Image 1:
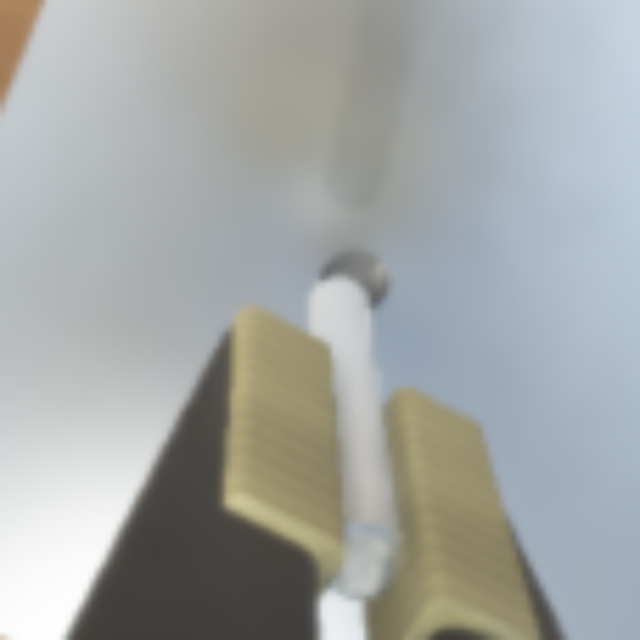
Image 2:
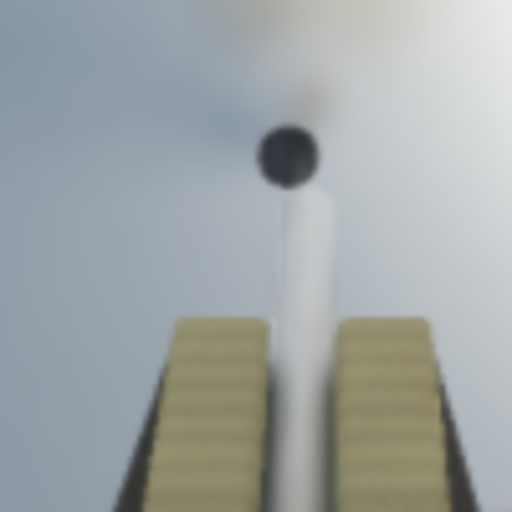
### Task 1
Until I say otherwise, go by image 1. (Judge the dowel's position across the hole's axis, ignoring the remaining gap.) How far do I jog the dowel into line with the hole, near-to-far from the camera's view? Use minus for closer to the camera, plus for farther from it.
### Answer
+1.3 mm
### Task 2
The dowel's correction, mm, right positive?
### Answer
1.9 mm
